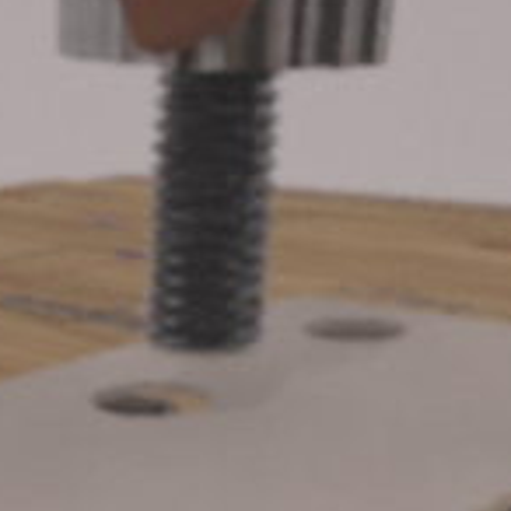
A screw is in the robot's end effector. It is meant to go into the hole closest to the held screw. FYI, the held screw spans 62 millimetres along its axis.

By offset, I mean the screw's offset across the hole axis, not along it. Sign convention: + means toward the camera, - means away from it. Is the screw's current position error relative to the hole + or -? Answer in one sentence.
The error is +.
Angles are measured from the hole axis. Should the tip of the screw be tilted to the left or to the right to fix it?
The tip should be tilted to the right.
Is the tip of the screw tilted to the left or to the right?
The tip is tilted to the left.
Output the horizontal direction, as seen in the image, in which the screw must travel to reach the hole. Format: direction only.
left
